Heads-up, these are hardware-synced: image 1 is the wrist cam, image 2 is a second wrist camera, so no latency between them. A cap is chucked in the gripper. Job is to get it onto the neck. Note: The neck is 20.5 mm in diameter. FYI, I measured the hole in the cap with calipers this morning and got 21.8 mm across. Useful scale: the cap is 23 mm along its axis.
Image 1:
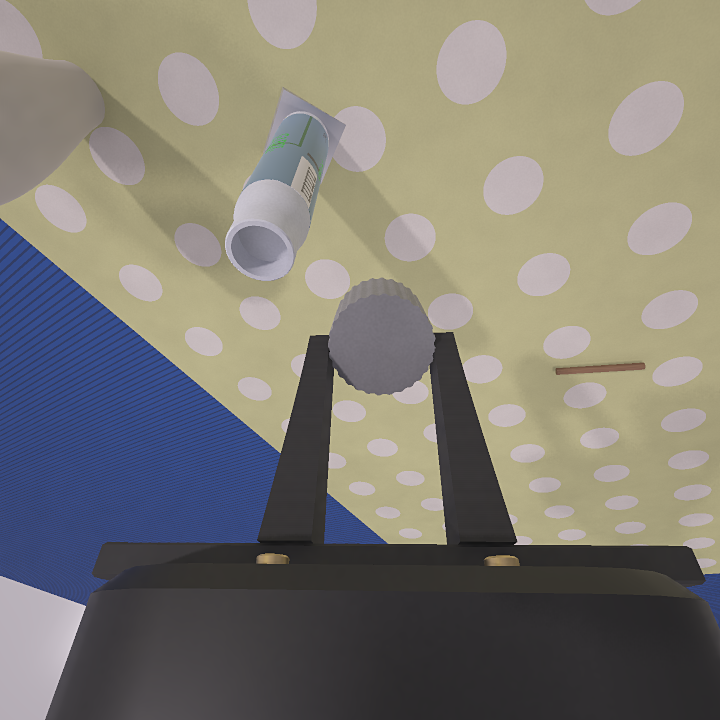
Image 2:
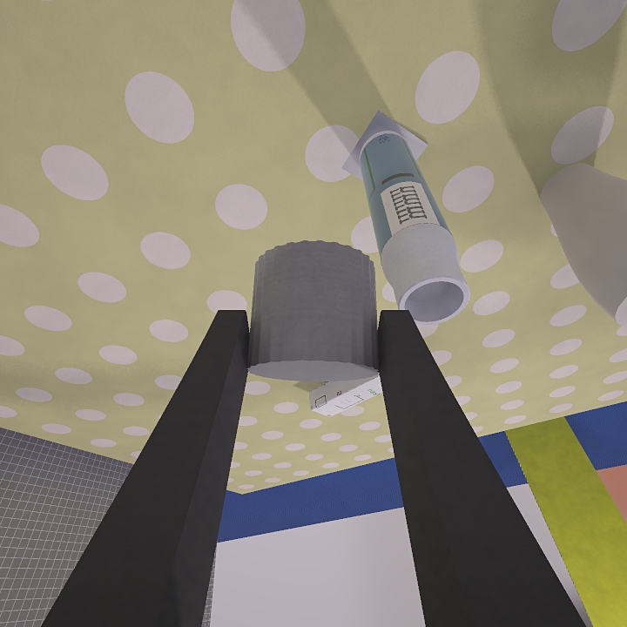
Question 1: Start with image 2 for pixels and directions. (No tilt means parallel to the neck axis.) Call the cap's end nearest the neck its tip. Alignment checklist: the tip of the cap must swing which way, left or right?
left

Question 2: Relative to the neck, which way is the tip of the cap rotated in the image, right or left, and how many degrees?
Right, 8 degrees

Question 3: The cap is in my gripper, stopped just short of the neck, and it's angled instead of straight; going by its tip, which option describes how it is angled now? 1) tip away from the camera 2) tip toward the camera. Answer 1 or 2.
2

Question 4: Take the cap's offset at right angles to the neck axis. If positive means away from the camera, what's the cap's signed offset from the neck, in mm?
-28.8 mm

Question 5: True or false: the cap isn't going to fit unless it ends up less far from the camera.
False

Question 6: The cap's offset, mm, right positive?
-27.8 mm

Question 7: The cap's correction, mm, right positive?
27.8 mm
